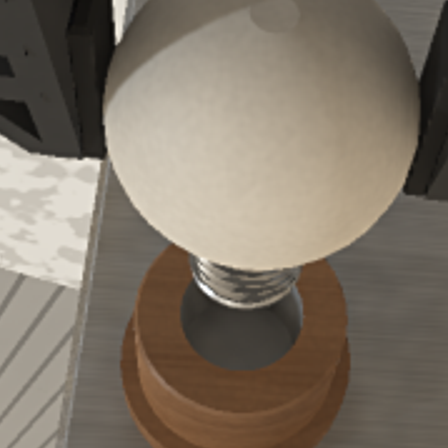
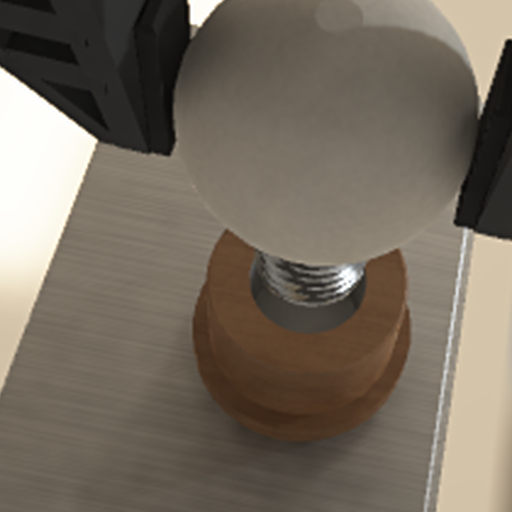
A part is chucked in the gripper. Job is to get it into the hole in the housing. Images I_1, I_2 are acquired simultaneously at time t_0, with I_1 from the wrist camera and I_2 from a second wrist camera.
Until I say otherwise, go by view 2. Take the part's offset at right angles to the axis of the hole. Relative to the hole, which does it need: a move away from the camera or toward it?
away

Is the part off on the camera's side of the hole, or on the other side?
the camera's side

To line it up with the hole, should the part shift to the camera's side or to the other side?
the other side
